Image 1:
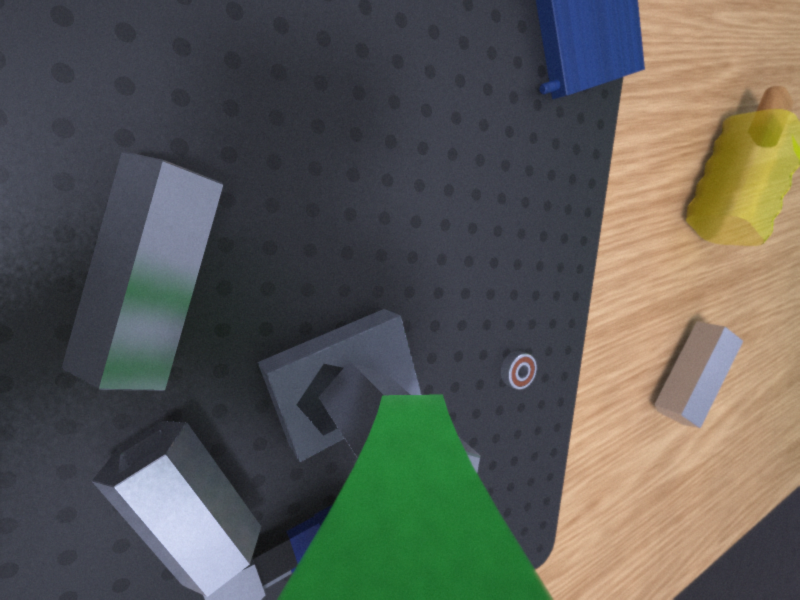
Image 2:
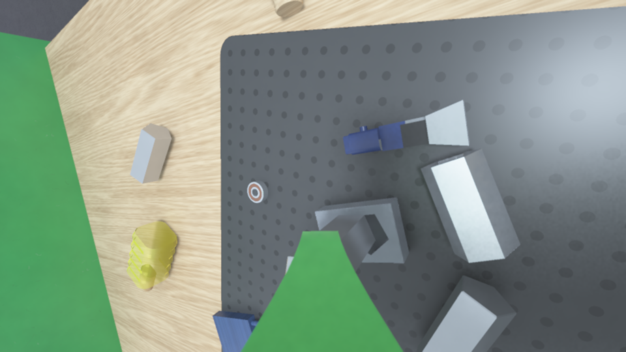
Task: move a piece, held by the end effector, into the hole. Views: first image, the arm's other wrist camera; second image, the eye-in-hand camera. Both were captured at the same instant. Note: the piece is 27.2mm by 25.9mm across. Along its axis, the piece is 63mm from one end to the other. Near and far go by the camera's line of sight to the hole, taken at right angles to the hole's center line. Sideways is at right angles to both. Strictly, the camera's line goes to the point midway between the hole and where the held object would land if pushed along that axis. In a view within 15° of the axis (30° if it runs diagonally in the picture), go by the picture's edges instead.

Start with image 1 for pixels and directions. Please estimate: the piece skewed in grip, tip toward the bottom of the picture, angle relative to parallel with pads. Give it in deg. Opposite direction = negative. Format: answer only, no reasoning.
-1
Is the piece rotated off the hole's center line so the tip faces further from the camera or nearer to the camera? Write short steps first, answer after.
Tip at (355, 396)
10 mm back along its center line: (365, 406)
If it were straight, that would be at (367, 405)
The difference has a component of 0.9 px nearer to the camera
At about 2.39 px/mm, that's 0.9 / 2.39 = 0.4 mm
Its back end leans asin(0.4 / 10) = 2° that way, so its tip points further from the camera
So: further
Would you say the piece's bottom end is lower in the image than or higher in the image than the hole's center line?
higher
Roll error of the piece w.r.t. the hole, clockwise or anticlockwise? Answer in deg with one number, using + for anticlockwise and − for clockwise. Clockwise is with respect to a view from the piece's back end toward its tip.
-6
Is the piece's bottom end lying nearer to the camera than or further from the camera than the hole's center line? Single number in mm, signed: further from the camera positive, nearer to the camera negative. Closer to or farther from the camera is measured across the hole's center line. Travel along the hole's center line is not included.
4.6
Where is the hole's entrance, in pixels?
(335, 398)
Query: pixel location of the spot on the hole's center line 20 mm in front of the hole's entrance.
(357, 419)
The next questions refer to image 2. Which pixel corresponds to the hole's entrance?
(365, 233)
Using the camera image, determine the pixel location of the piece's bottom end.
(353, 232)
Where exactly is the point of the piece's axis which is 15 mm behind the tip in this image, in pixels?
(345, 241)
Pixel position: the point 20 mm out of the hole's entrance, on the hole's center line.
(353, 246)
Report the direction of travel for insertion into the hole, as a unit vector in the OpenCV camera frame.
[0.52, -0.18, 0.84]
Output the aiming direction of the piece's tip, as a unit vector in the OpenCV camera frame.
[0.45, -0.16, 0.88]
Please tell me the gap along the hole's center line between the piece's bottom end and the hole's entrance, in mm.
2.2 mm
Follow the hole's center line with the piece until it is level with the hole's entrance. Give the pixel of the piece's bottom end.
(355, 231)
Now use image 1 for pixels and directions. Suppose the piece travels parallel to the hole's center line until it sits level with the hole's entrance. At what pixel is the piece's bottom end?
(353, 394)
